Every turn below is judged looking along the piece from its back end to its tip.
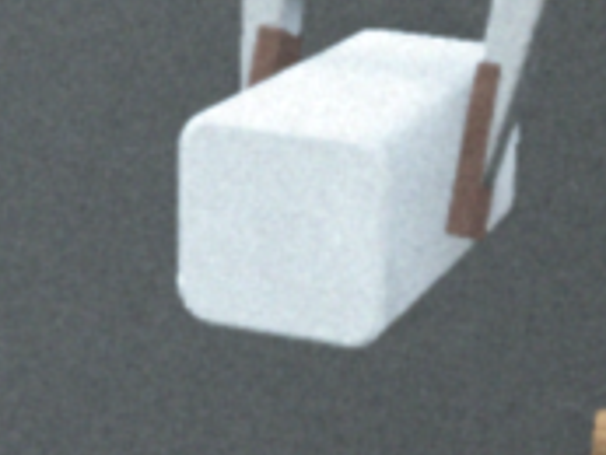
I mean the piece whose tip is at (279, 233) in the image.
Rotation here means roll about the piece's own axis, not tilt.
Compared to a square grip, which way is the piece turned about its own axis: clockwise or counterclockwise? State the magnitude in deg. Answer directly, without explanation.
2° clockwise

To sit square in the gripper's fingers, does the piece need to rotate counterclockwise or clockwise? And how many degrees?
2° counterclockwise
